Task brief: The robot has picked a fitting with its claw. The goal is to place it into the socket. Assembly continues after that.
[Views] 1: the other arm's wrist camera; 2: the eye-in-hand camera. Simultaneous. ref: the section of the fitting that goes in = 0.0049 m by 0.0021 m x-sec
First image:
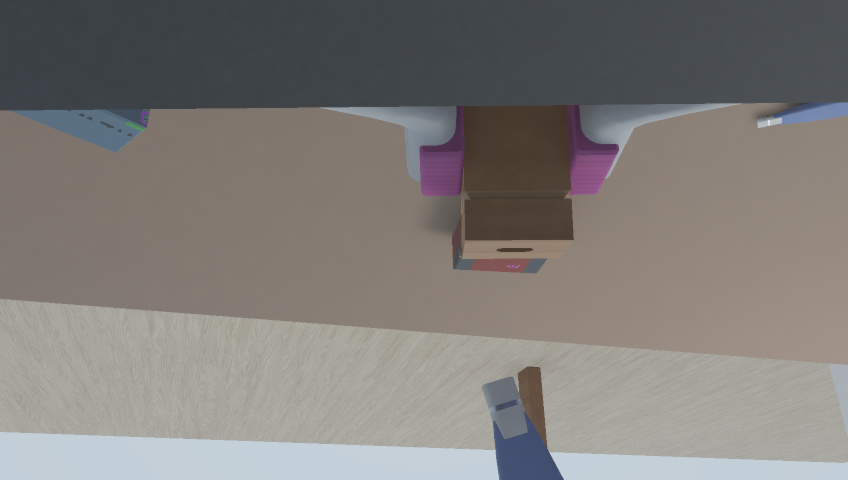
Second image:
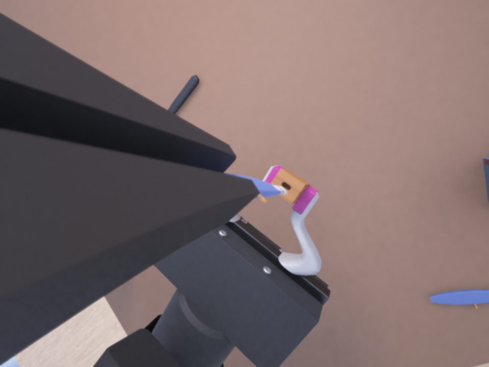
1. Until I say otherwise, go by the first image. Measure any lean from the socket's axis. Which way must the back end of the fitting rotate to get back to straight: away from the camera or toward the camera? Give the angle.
Away from the camera, 5°

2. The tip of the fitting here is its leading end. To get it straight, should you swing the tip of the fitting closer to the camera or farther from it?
closer

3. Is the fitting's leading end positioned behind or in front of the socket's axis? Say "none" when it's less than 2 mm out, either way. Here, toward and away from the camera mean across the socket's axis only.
none

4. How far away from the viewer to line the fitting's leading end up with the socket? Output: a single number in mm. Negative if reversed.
0.4

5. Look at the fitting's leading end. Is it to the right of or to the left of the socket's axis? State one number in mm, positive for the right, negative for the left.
-3.2

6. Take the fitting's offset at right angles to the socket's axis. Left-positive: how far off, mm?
3.2 mm

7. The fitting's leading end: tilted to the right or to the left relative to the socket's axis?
Left

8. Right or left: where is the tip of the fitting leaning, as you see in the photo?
left

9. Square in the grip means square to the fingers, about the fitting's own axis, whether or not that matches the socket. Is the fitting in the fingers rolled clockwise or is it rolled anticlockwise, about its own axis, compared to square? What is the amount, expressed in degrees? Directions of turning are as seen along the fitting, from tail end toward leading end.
Anticlockwise, 17°

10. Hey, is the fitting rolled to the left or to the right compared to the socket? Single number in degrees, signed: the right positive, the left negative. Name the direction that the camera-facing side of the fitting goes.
2

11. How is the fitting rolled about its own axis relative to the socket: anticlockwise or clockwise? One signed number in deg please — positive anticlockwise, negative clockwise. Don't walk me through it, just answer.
-2
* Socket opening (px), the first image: [514, 249]
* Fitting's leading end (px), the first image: [497, 381]
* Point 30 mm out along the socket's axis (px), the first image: [521, 455]
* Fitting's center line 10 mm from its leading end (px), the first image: [519, 449]
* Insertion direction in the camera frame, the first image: [-0.01, -0.97, 0.23]
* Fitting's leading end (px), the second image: [283, 190]
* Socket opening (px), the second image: [286, 186]
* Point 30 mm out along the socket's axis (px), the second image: [271, 186]
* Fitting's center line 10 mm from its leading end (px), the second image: [271, 189]
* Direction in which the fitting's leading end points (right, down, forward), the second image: [0.61, 0.07, 0.79]
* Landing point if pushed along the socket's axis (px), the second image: [291, 189]
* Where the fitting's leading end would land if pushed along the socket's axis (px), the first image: [493, 250]

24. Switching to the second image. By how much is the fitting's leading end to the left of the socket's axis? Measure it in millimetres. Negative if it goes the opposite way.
-2.6

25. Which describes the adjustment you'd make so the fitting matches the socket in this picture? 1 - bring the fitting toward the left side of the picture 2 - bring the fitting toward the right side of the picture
1
